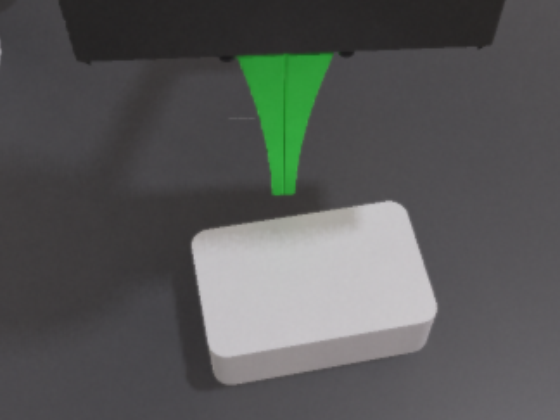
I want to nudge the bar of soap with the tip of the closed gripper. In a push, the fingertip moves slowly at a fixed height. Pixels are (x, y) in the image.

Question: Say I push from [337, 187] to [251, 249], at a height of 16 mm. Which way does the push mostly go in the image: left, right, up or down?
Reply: left

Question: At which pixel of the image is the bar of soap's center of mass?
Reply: [311, 291]

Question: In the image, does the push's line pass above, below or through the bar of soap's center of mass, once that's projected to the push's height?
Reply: Above it

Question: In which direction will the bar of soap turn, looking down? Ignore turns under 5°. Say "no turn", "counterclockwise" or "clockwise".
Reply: counterclockwise
